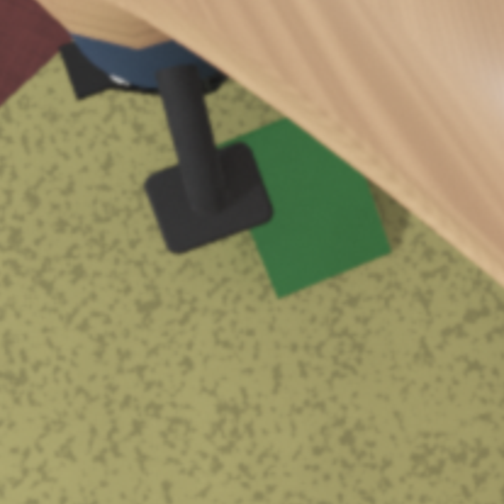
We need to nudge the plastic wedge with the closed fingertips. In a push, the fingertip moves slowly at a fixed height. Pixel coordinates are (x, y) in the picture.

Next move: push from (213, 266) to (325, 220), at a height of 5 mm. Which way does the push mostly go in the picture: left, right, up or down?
right

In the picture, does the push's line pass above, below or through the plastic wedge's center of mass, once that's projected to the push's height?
Below it

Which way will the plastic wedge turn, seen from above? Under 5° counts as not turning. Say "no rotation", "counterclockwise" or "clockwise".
counterclockwise
